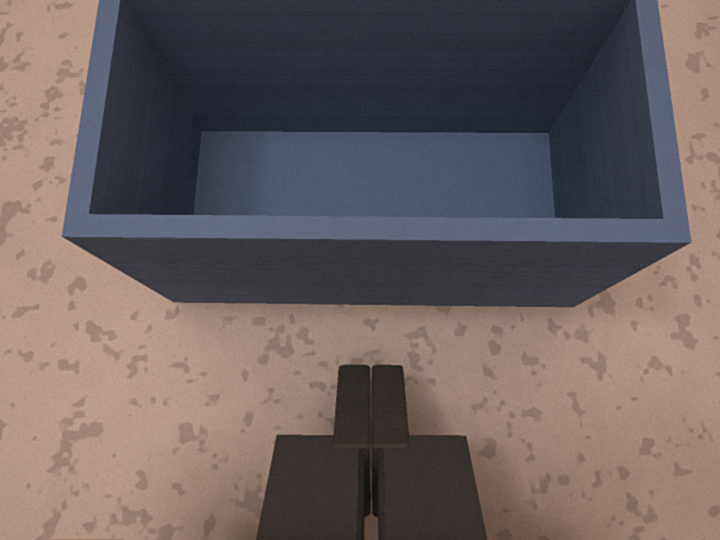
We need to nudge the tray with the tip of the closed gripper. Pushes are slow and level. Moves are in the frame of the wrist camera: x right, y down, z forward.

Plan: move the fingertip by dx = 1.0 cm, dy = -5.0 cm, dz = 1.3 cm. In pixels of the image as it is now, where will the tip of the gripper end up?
[409, 187]

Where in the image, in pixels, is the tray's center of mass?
[373, 174]

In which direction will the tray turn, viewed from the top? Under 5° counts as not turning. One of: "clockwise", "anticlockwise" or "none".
anticlockwise
